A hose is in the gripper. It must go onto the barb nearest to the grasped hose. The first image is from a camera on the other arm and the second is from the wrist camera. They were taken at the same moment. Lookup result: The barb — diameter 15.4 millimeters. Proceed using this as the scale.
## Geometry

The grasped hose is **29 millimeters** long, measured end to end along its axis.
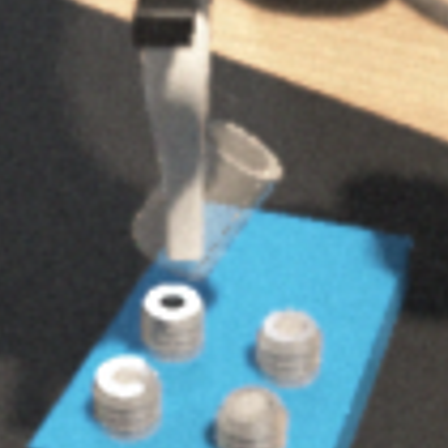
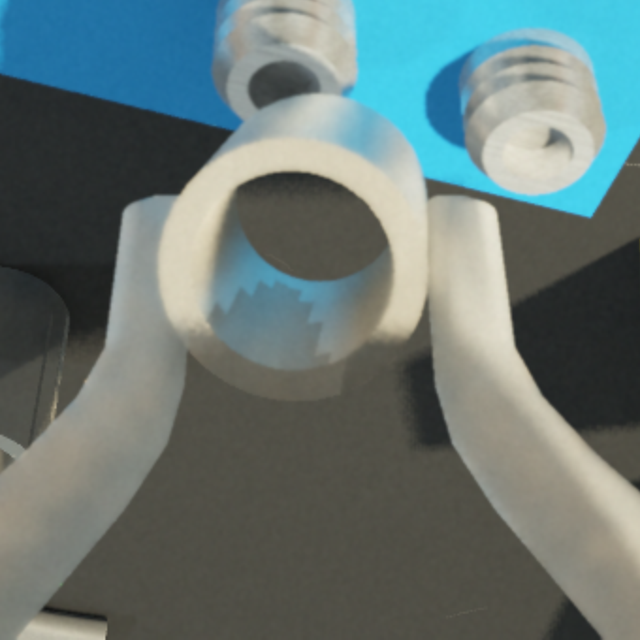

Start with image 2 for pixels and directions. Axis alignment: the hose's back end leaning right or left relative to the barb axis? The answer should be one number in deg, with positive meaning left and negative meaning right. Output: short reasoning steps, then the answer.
Leading end at (318, 201)
20 mm back along its center line: (301, 245)
If it were straight, that would be at (319, 359)
The difference has a component of 18.6 px left
At about 11.85 px/mm, that's 18.6 / 11.85 = 1.6 mm
Its back end leans asin(1.6 / 20) = 5° that way, so its leading end points right
Final answer: 5
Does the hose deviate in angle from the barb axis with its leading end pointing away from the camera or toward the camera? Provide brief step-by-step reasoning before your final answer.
If it were straight, the hose would be seen about 43° from end-on
It's seen about 11° from end-on
Its back end leans 43 - 11 = 32° toward the camera, so its leading end points away from the camera
Final answer: Away
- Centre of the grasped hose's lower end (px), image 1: (170, 249)
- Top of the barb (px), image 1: (172, 302)
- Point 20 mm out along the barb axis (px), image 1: (170, 231)
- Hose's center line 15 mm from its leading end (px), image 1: (205, 199)
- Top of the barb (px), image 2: (284, 89)
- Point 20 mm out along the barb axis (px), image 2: (281, 221)
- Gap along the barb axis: 17.4 mm
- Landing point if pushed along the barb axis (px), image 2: (317, 88)
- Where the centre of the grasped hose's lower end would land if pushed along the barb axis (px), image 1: (172, 310)
